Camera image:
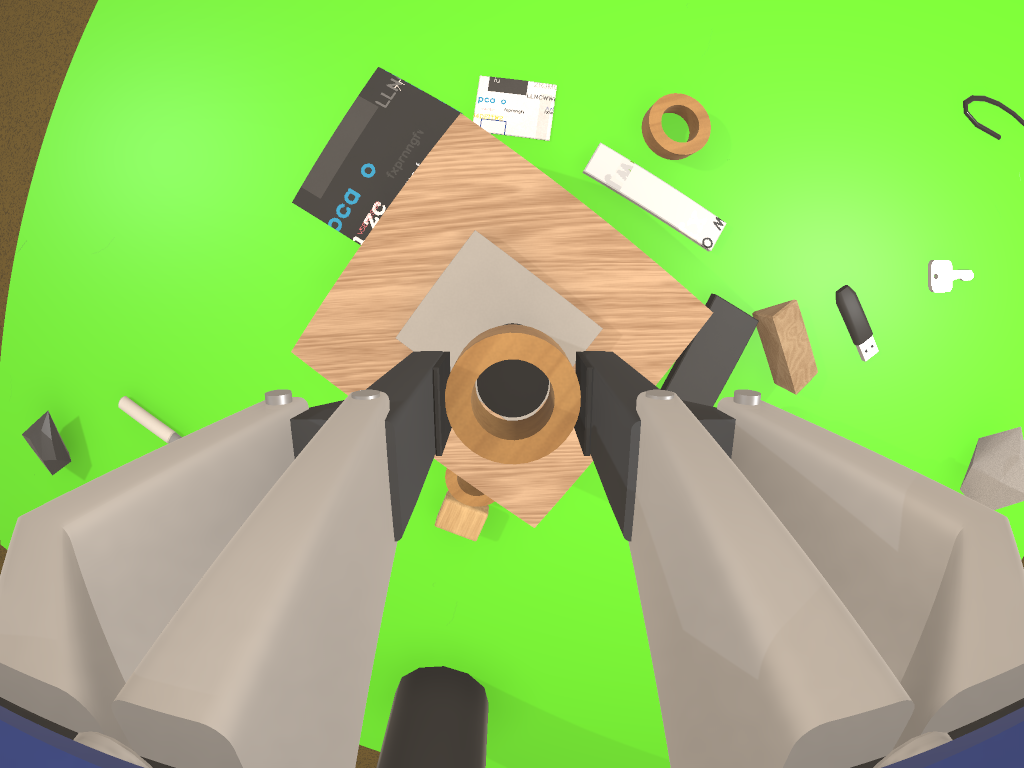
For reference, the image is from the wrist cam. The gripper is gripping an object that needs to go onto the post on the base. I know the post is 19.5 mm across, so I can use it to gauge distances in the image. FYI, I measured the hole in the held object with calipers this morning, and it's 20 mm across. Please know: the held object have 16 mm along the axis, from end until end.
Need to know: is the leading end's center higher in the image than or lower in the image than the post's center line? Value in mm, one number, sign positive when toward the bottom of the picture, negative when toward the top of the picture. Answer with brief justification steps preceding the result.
Leading end at [512, 384], post at [512, 382]
Gap along the axis ≈ 1.2 mm
Pushed straight on, it lands at [512, 383]
Its miss has a component of 1.0 px toward the bottom of the picture
Scale that way ≈ 3.62 px/mm
Offset = 1.0 / 3.62 = 0.3 mm
So: 0.3
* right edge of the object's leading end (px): [573, 384]
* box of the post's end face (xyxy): [476, 347, 548, 417]
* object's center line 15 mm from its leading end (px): [512, 399]
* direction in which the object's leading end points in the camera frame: [0.00, -0.22, 0.97]
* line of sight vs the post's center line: 13 degrees
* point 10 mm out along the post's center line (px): [512, 391]
